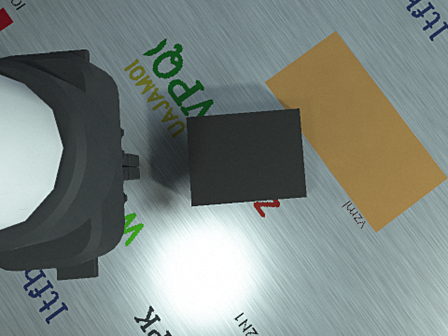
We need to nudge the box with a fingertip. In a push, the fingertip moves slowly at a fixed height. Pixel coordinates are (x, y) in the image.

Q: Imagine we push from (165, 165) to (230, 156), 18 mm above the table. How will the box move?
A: It slides along with almost no turn.
